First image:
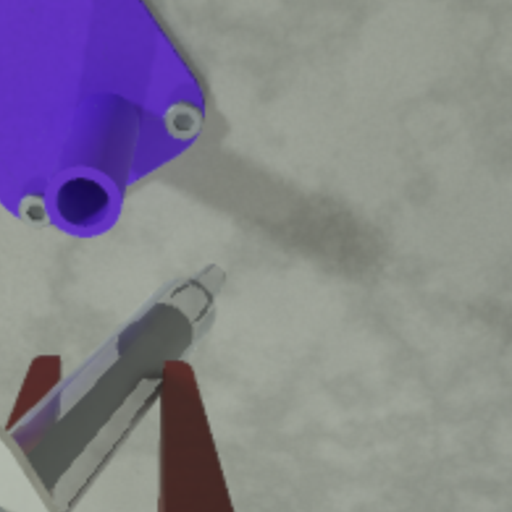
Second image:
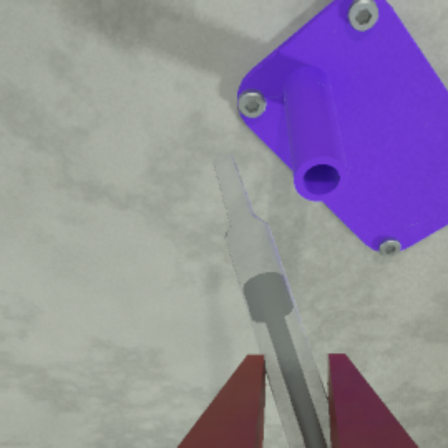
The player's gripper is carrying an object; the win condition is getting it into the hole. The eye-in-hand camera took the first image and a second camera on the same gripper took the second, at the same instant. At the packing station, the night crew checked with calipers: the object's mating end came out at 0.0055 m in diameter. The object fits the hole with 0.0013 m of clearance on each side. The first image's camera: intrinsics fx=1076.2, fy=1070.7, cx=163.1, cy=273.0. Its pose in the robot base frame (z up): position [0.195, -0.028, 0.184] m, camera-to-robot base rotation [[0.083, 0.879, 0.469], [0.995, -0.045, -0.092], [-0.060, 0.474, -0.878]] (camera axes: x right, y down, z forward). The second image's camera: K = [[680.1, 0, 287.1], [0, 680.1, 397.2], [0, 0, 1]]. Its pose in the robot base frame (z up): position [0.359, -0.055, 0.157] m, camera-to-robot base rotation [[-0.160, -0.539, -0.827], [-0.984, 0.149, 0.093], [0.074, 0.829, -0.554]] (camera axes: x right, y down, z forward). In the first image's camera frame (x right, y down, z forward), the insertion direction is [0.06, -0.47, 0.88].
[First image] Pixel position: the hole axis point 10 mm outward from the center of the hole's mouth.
(74, 231)

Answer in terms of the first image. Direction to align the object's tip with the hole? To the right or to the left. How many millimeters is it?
21 mm left

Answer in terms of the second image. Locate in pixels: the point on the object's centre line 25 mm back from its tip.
(256, 263)

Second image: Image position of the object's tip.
(223, 161)

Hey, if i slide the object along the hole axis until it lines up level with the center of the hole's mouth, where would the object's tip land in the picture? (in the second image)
(223, 149)

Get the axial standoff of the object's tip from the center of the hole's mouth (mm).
4

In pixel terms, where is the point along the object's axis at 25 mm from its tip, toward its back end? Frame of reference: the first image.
(171, 323)

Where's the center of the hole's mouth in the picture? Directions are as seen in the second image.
(321, 179)

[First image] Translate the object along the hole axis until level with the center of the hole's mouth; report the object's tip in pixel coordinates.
(212, 266)

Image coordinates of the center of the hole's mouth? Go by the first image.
(82, 202)

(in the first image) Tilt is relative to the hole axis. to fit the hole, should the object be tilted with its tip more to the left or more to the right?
left

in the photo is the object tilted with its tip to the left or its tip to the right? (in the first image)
right

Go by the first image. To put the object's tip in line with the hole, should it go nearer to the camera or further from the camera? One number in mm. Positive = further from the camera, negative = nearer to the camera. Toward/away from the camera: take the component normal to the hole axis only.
-7

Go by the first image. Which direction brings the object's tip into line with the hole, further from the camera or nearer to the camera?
nearer

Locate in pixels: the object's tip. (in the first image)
(212, 277)

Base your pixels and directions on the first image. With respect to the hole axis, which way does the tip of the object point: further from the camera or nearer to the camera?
further

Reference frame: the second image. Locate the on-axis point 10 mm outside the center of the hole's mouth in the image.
(326, 210)

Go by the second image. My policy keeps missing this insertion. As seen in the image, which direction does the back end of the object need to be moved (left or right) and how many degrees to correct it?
Left, 12 degrees

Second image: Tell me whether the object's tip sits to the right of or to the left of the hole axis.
left

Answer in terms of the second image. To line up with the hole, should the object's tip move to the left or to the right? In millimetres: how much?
20 mm right
